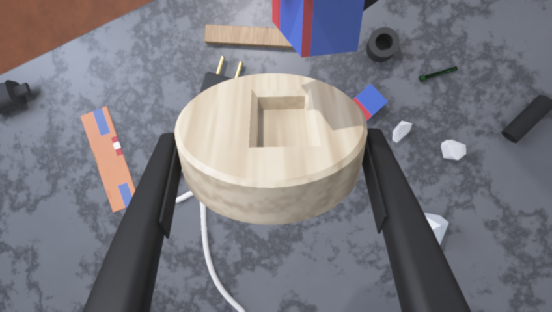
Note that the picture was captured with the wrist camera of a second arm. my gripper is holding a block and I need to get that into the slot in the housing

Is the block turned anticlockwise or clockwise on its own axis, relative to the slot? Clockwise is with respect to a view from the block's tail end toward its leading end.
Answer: anticlockwise

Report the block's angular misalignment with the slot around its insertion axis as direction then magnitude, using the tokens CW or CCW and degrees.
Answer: CCW 14
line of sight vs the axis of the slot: 56 degrees
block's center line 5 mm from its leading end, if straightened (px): (312, 17)

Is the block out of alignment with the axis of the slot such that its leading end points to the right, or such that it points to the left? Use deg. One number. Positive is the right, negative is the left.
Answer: -1
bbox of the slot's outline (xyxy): [255, 90, 313, 142]
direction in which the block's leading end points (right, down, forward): [0.00, 0.79, 0.61]
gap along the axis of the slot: 25.4 mm

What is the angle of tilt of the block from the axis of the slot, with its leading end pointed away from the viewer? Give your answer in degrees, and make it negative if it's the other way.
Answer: -3

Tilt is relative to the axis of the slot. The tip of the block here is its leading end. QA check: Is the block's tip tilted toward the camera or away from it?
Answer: The tip is tilted 3° toward the camera.
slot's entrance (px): (282, 114)

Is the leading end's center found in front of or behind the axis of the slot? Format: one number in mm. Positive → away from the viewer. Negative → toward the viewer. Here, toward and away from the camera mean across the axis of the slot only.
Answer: 1.0

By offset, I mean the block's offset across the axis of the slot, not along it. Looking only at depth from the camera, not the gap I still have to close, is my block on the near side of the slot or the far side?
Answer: It's on the far side.
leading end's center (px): (311, 36)

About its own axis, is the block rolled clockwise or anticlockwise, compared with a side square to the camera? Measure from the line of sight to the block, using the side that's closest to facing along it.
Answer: anticlockwise
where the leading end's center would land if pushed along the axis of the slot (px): (307, 113)
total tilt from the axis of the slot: 3 degrees
